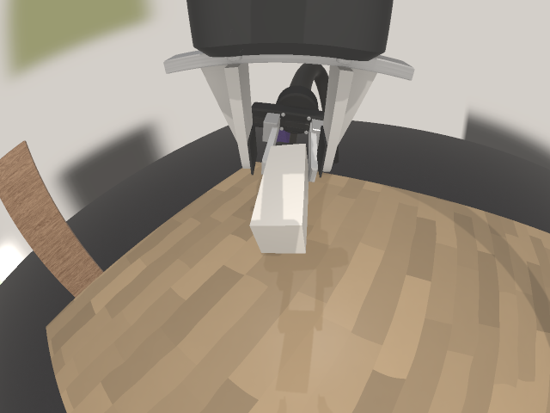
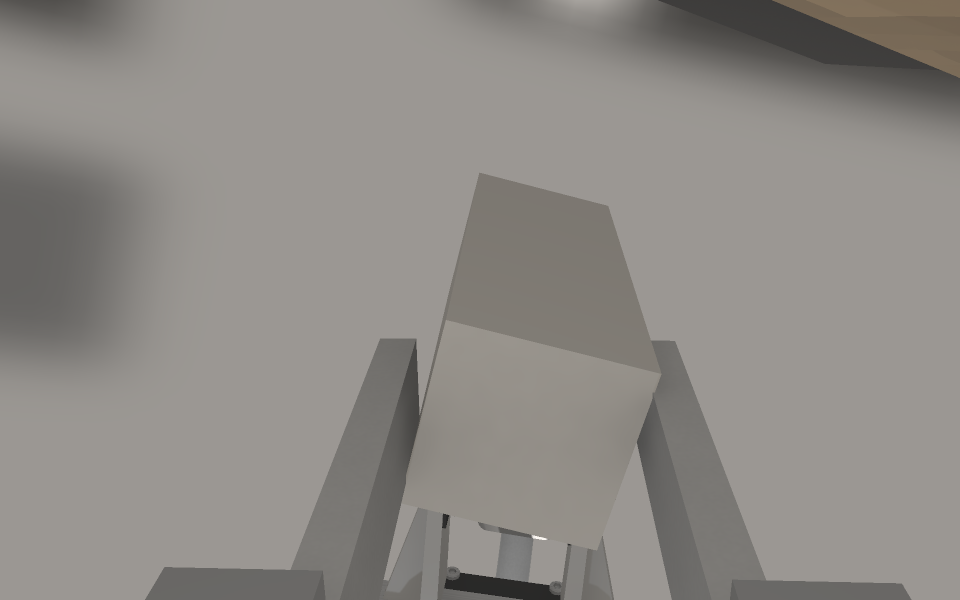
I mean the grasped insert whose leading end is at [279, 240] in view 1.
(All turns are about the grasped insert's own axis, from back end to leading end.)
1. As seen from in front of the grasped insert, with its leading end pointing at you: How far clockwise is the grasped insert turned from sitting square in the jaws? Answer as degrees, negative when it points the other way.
-15
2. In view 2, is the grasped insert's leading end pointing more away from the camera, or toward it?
away
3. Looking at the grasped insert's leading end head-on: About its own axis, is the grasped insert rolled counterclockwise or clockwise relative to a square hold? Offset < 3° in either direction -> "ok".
counterclockwise
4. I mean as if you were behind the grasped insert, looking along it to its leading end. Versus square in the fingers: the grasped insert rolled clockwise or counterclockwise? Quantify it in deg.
15° clockwise
